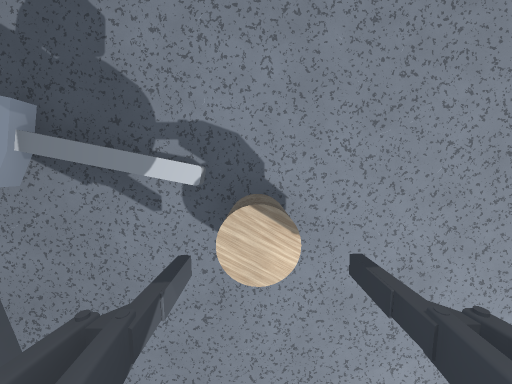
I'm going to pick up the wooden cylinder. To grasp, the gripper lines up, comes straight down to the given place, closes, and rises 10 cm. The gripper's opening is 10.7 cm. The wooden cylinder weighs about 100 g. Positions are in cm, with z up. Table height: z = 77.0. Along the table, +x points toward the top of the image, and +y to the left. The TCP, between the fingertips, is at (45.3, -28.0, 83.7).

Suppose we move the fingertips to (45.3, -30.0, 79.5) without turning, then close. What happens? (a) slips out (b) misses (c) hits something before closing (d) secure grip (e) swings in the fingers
c

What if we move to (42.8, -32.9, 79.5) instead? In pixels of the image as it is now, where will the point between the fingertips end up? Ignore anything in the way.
(319, 269)

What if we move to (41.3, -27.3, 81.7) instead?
(258, 301)
